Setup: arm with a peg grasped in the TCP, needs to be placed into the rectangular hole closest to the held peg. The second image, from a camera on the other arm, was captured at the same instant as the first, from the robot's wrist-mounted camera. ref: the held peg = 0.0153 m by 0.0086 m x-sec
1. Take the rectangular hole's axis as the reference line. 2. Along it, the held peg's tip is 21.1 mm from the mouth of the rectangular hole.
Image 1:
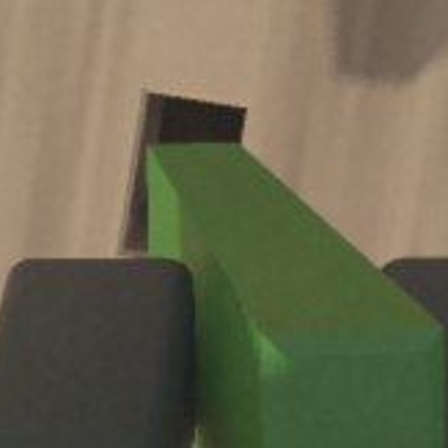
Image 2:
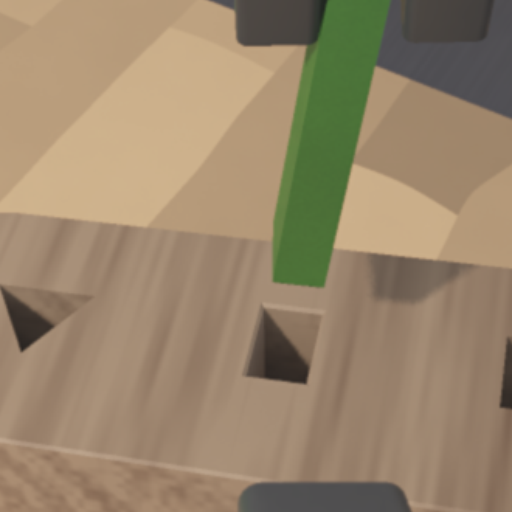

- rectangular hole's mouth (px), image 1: [184, 179]
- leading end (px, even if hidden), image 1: [193, 222]
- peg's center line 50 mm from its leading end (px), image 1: [264, 341]
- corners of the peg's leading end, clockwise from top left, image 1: [156, 153], [227, 151], [228, 291], [158, 293]
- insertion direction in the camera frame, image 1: [0.02, -0.10, 0.99]
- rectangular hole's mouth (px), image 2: [284, 342]
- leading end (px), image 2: [297, 258]
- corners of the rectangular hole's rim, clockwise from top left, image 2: [263, 305], [322, 312], [306, 382], [245, 374]
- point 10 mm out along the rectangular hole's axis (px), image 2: [284, 303]
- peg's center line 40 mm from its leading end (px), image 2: [338, 61]
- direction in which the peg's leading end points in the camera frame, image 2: [-0.05, 0.72, 0.69]
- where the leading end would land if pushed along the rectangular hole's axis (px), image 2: [296, 344]
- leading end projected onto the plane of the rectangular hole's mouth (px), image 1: [203, 183]

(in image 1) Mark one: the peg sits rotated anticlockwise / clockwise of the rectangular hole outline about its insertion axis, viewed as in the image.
anticlockwise

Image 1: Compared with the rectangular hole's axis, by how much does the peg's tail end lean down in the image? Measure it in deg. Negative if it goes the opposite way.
-2.3

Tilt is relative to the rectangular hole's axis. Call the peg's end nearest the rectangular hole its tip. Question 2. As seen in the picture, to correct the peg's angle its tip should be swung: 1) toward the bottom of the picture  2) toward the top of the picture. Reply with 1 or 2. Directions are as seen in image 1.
2

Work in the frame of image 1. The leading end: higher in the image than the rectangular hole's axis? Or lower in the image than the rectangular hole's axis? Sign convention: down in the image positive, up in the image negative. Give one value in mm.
0.4

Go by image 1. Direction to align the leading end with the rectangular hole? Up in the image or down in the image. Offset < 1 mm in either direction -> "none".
none

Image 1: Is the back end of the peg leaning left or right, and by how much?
Right, 8.4°

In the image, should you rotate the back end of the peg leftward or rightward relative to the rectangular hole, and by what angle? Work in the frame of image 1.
Leftward, 8.4°

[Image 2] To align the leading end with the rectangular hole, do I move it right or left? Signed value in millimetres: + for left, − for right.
2.0

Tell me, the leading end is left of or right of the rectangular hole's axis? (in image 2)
right
